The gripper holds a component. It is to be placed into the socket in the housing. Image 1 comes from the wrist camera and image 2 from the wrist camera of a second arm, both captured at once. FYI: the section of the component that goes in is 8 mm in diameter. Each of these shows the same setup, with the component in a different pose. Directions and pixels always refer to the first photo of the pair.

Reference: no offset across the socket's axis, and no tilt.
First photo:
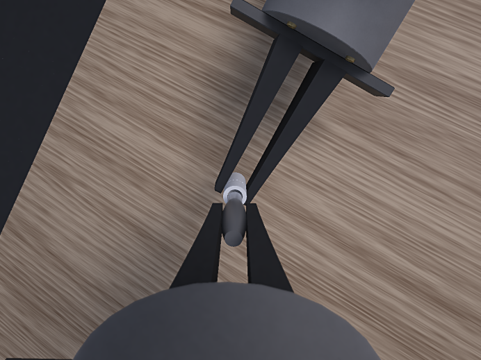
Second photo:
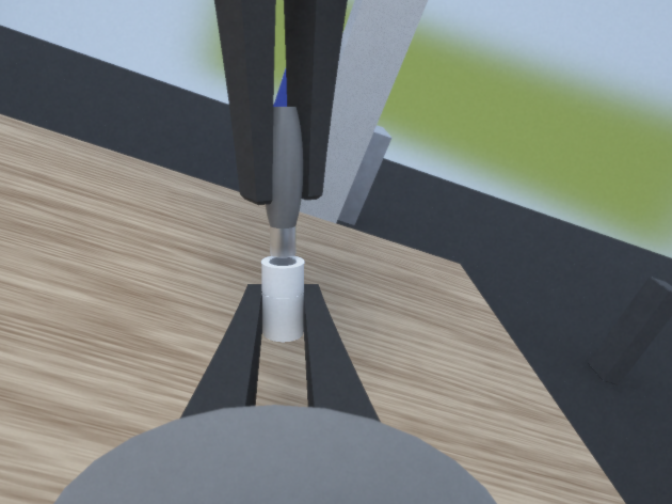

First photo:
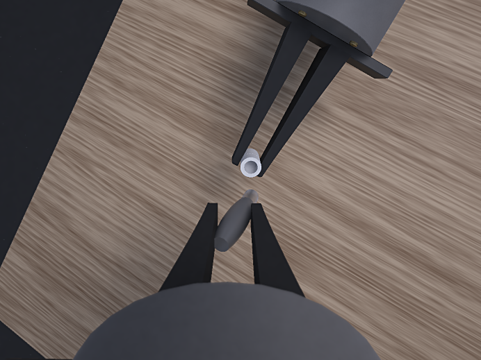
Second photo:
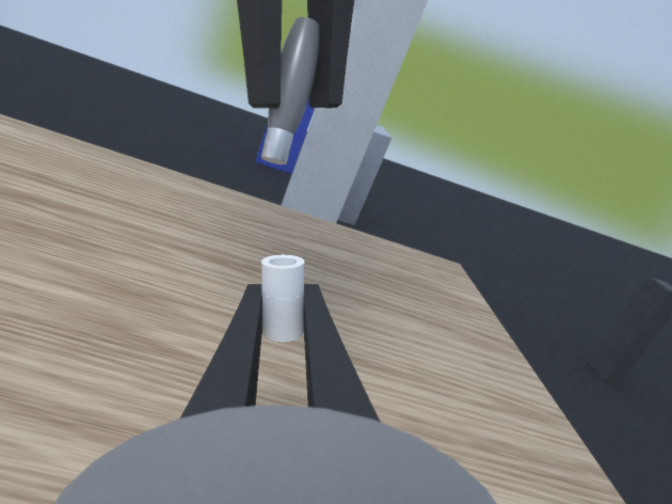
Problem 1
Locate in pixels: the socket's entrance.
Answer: [250, 167]
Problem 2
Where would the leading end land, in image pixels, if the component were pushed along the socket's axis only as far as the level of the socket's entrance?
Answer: [250, 177]
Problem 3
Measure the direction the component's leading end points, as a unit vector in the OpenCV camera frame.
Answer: [0.36, -0.40, 0.84]
